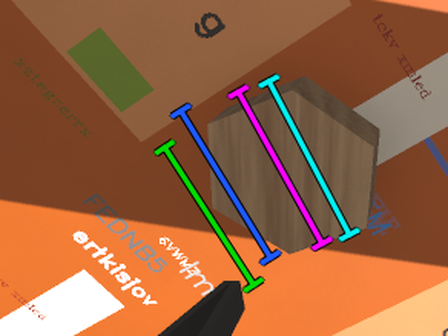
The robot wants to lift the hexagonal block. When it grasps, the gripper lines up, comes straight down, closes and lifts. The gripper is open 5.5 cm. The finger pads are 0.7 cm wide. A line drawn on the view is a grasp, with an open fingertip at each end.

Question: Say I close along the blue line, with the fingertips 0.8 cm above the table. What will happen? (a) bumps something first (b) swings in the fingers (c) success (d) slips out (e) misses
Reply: d
